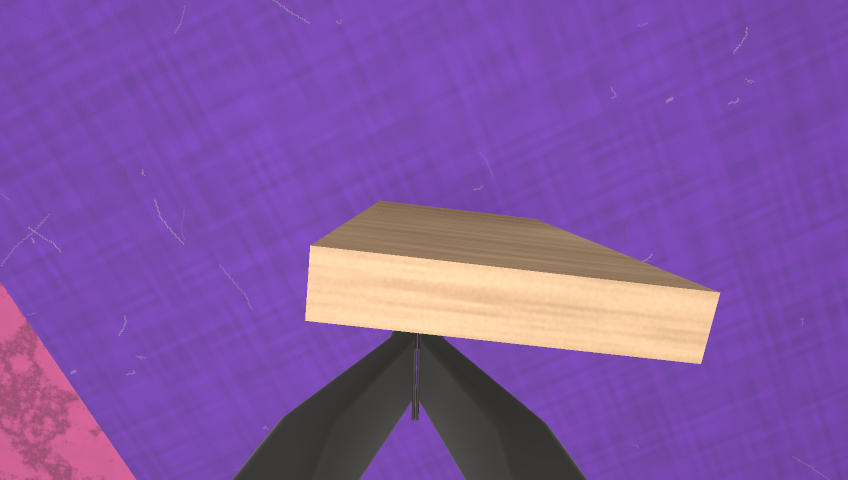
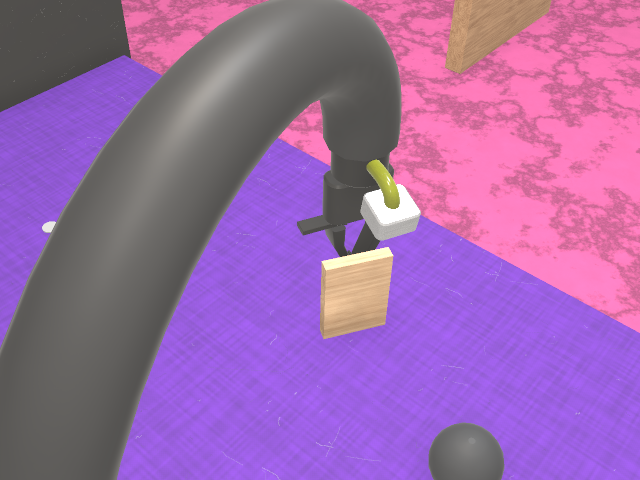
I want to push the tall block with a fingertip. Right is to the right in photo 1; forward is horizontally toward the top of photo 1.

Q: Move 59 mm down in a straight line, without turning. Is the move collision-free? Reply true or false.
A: false
